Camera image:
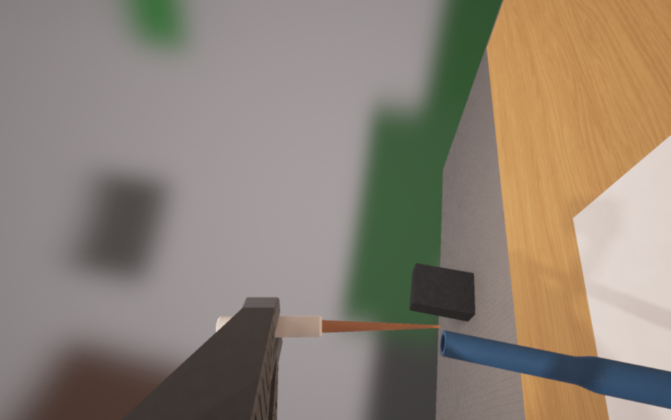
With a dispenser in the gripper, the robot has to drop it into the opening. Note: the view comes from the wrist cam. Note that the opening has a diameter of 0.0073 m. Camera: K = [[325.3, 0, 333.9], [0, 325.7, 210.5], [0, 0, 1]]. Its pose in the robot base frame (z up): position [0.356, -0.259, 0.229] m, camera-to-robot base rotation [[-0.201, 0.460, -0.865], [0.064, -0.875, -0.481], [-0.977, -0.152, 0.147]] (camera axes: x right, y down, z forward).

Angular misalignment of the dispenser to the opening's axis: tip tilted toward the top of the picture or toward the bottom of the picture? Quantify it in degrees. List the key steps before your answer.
Tip at (439, 326)
50 mm back along its center line: (323, 326)
If it were straight, that would be at (326, 304)
The difference has a component of 22.3 px toward the bottom of the picture
At about 2.37 px/mm, that's 22.3 / 2.37 = 9.4 mm
Its rear end leans asin(9.4 / 50) = 11° that way, so its tip points toward the top of the picture
Answer: 11° up
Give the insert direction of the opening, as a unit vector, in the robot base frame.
[0.00, 0.00, -1.00]
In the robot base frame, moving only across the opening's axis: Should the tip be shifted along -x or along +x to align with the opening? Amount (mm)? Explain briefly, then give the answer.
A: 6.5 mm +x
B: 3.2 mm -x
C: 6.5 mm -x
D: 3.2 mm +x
Move toward the bottom of the picture ≈ 6.4 mm, along [0.72, -0.69, 0.00]
Move to the far side ≈ 2.0 mm, along [-0.69, -0.72, 0.00]
x: 6.4 × 0.72 + 2.0 × -0.69 = 3.2 mm
Answer: D
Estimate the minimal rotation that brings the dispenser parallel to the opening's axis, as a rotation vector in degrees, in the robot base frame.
[-4, -11, 0]
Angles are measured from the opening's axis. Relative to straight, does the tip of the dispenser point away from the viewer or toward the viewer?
away
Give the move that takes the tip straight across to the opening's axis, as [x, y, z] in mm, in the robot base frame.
[3.2, -5.8, 0.0]
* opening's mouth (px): (442, 343)
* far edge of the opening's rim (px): (440, 342)
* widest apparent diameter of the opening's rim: 18 px
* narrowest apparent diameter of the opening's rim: 4 px
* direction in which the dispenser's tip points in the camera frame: [1.00, 0.00, 0.00]
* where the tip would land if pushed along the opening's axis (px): (445, 327)
